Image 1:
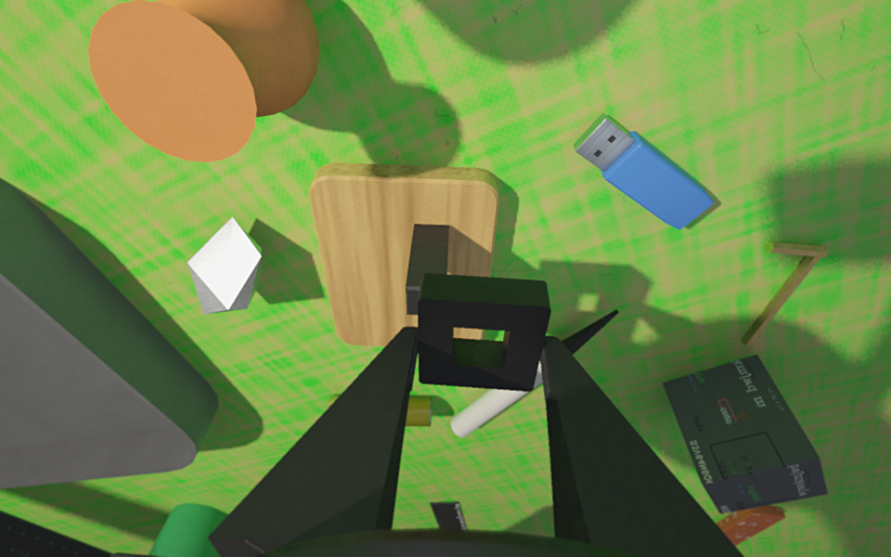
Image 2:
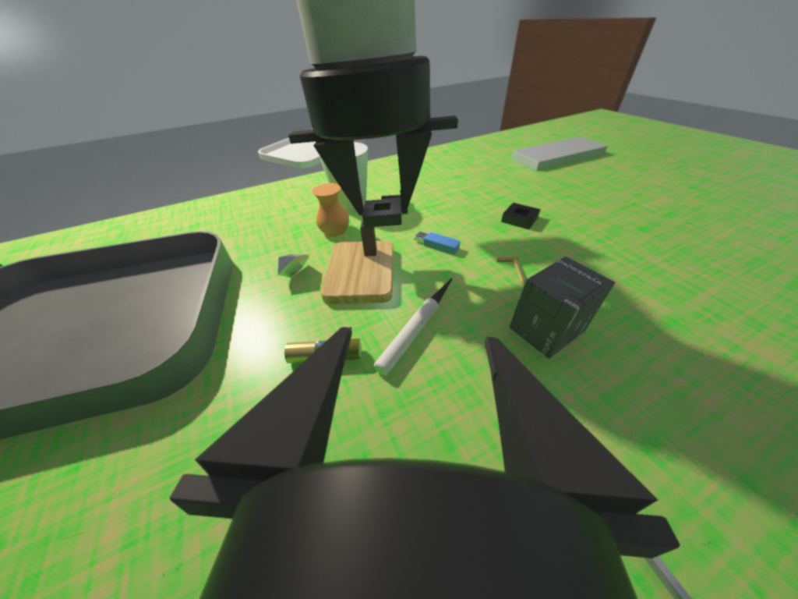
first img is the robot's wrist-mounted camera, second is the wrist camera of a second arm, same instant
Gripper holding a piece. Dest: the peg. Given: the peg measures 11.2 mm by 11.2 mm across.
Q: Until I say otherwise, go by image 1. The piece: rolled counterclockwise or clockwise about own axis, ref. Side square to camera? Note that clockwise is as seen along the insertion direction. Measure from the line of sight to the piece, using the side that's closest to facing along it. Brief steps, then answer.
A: Across its leading end, its midline runs from (422, 317) to (538, 325)
Square to the camera, that would run from (422, 320) to (538, 322)
So it's rolled about 4° clockwise
=> Clockwise
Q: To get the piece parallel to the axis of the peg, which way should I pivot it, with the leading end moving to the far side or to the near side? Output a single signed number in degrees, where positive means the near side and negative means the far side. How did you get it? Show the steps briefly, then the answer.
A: Leading end at (479, 321)
10 mm back along its center line: (479, 348)
If it were straight, that would be at (481, 350)
The difference has a component of 1.4 px to the near side
At about 2.55 px/mm, that's 1.4 / 2.55 = 0.5 mm
Its back end leans asin(0.5 / 10) = 3° that way, so its leading end points to the far side
=> 3
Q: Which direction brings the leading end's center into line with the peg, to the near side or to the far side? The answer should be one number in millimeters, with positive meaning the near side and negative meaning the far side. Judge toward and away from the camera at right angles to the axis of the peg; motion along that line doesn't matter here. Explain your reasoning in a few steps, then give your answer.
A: Image 1: leading end at (479, 321), peg at (426, 303)
Image 2: leading end at (383, 217), peg at (367, 223)
Let g be the gap along the axis, d the offset away from image 1's camera, and s the offset to the right in image 1
s ≈ 14.9 mm
In image 1 it looks 3.6 mm out along the axis: 0.71 g + 0.71 d - 0.06 s = 3.6
In image 2 it looks 3.4 mm out along the axis: 0.87 g - 0.49 d - 0.06 s = 3.4
Solving: g = 5.4 mm, d = 0.9 mm
=> 0.9
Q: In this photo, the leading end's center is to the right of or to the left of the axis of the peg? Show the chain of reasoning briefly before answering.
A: Leading end at (479, 321), peg at (426, 303)
Gap along the axis ≈ 5.5 mm
Pushed straight on, it lands at (479, 306)
Its miss has a component of 53.5 px right
Scale that way ≈ 3.58 px/mm
Offset = 53.5 / 3.58 = 14.9 mm
=> Right
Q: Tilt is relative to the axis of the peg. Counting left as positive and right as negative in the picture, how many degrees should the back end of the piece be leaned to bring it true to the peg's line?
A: -2°
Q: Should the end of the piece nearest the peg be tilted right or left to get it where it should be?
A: left
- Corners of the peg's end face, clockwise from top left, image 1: (408, 290), (443, 291), (443, 316), (409, 314)
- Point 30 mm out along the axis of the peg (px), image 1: (418, 395)
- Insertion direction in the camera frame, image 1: [0.03, -0.66, 0.75]
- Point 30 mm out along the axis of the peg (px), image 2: (362, 190)
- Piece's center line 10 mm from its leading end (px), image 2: (382, 206)
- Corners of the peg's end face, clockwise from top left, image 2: (362, 221), (373, 220), (372, 226), (360, 227)
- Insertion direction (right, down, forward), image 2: [0.05, 0.72, 0.70]
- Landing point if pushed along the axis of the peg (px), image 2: (384, 223)
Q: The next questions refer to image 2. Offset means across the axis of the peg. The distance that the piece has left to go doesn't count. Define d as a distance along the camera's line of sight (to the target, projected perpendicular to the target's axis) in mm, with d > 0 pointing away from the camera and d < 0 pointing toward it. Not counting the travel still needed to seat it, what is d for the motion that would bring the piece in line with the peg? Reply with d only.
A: 2.3
